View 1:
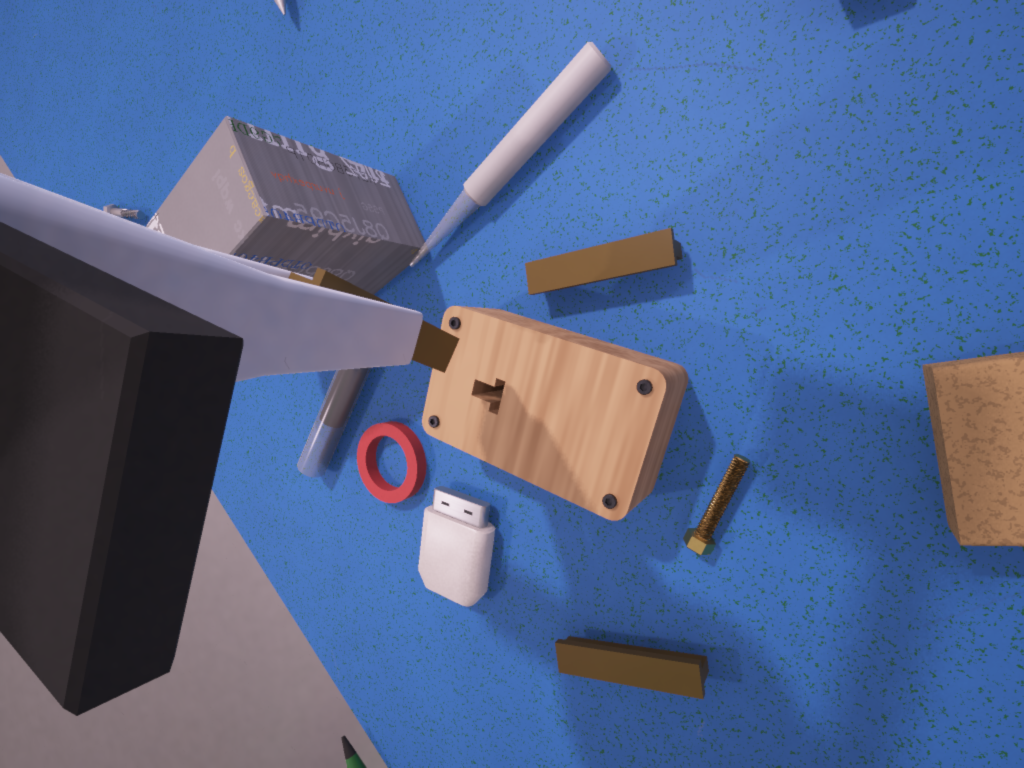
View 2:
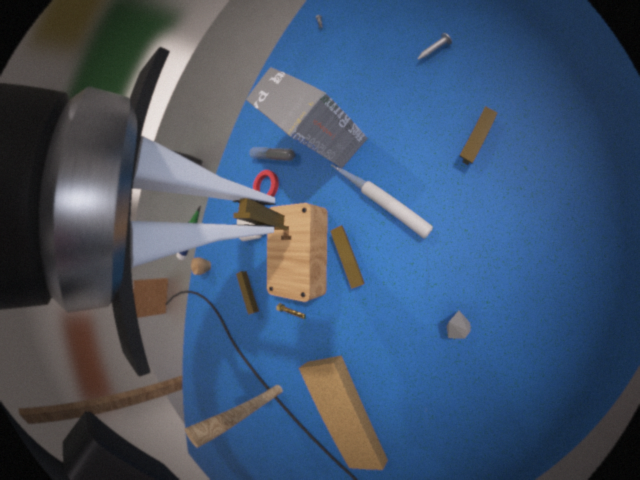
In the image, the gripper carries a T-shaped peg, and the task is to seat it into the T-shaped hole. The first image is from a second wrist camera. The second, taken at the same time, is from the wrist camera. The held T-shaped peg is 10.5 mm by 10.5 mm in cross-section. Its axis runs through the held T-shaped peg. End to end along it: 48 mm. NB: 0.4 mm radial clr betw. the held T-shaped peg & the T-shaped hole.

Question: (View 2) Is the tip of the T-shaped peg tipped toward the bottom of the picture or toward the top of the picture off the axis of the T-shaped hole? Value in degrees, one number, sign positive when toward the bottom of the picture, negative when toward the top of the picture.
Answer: 6
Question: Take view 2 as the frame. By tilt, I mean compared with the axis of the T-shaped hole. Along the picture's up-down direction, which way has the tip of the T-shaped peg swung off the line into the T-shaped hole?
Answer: Downward
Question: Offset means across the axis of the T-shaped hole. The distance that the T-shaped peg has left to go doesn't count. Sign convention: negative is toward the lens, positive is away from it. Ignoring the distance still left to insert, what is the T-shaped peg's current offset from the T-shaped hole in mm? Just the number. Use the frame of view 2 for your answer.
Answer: -12
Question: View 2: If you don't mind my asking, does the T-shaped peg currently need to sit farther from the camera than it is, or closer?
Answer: farther
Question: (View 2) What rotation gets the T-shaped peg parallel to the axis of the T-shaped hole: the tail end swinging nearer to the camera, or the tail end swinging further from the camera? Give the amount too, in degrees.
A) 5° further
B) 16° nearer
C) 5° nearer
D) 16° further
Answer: D
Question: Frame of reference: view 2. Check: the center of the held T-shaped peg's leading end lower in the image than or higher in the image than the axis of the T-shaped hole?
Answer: Higher
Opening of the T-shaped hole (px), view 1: (487, 392)
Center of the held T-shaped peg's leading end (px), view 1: (439, 350)
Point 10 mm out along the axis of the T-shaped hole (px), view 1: (468, 395)
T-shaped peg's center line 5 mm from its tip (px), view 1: (428, 345)
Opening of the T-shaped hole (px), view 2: (286, 233)
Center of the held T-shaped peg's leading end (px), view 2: (281, 222)
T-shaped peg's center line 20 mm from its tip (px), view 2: (267, 217)
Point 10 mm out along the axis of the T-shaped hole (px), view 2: (277, 232)
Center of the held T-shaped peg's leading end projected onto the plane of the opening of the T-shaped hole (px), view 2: (298, 224)
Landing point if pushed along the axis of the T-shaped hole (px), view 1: (480, 348)
